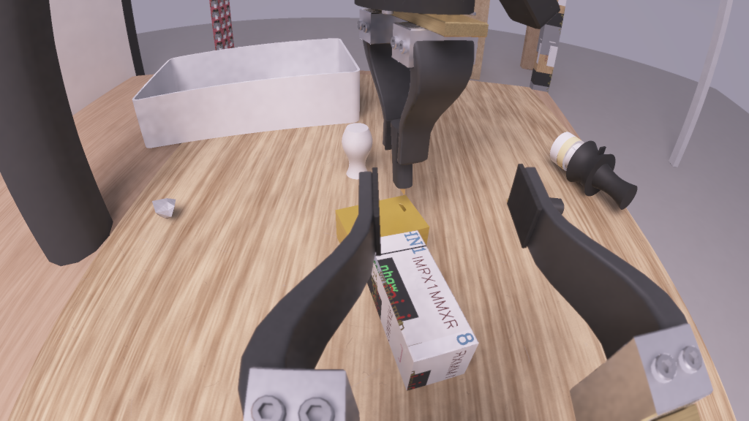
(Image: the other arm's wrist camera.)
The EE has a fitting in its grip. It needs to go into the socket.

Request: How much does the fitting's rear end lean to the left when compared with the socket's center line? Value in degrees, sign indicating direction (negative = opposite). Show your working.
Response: Lower end at (402, 191)
10 mm back along its center line: (402, 177)
If it were straight, that would be at (404, 178)
The difference has a component of 1.4 px to the left
At about 1.69 px/mm, that's 1.4 / 1.69 = 0.8 mm
Its rear end leans asin(0.8 / 10) = 5° that way, so its lower end points to the right
Final answer: 5
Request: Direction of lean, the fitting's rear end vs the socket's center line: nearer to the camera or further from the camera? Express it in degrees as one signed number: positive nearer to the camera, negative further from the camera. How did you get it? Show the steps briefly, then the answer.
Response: Lower end at (402, 191)
10 mm back along its center line: (402, 177)
If it were straight, that would be at (404, 178)
The difference has a component of 0.1 px further from the camera
At about 0.93 px/mm, that's 0.1 / 0.93 = 0.1 mm
Its rear end leans asin(0.1 / 10) = 1° that way, so its lower end points nearer to the camera
Final answer: -1
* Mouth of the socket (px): (402, 207)
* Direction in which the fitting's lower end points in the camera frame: [0.07, 0.78, 0.62]
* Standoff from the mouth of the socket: 10.5 mm
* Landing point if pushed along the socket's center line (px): (401, 205)
